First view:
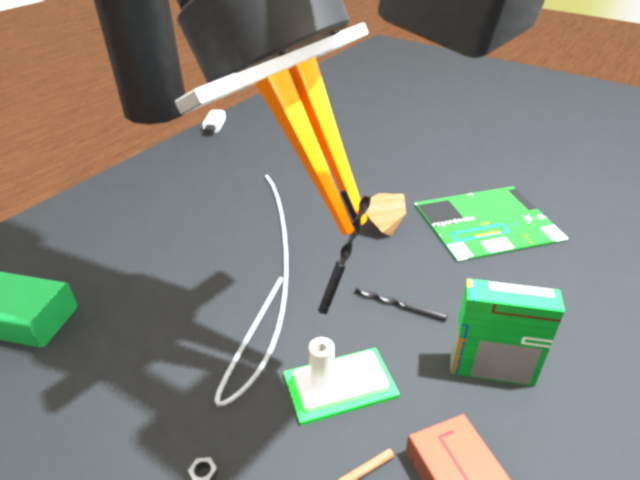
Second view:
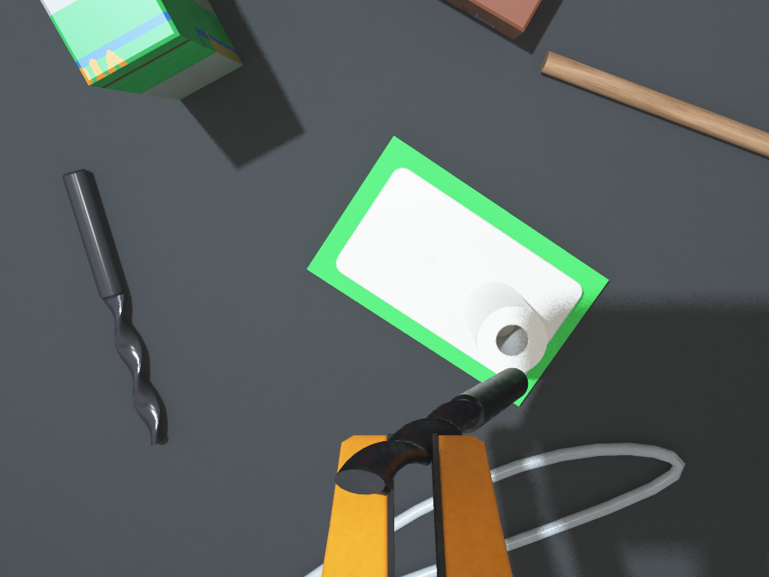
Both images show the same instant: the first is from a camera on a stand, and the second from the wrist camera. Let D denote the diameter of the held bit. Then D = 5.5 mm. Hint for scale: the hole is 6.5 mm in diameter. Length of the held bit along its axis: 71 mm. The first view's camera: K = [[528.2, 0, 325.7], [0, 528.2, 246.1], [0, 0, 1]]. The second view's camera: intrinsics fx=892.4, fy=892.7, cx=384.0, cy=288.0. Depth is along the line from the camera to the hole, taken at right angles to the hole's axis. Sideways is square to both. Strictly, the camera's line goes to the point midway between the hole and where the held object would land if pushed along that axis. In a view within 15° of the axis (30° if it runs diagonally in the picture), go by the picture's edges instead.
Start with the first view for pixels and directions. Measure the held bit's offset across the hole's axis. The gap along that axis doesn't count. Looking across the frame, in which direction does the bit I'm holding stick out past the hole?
To the right.

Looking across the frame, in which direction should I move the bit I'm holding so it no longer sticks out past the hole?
To the left.

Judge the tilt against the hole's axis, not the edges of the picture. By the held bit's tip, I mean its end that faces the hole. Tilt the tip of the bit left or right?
Right

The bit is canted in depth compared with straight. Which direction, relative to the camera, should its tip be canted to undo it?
Away from the camera

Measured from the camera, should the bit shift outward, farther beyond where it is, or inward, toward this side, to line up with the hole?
Inward

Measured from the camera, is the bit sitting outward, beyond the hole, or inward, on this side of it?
Outward

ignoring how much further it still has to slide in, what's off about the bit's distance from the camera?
it's too far
